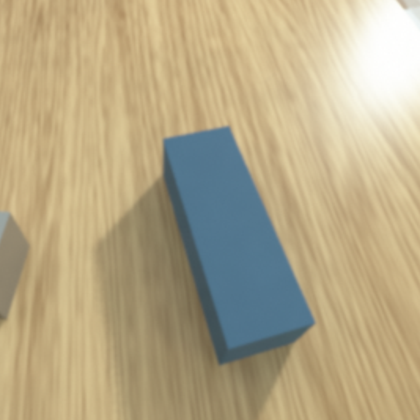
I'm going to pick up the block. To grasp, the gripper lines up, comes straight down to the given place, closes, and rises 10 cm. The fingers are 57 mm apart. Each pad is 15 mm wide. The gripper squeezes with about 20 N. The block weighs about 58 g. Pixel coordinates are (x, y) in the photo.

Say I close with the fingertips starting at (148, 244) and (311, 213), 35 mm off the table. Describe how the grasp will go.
The fingers miss it, and close on air.
